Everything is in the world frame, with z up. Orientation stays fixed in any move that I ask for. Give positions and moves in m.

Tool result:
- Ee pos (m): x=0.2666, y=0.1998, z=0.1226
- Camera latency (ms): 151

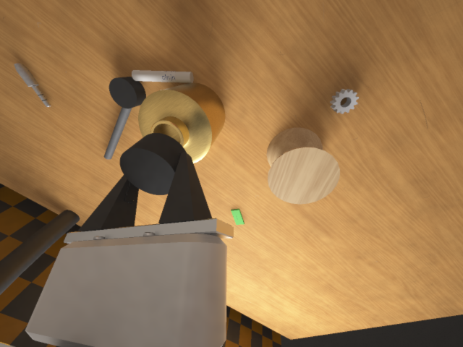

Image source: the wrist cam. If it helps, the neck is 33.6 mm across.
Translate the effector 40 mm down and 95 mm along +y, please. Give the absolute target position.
x=0.2666, y=0.2948, z=0.0826
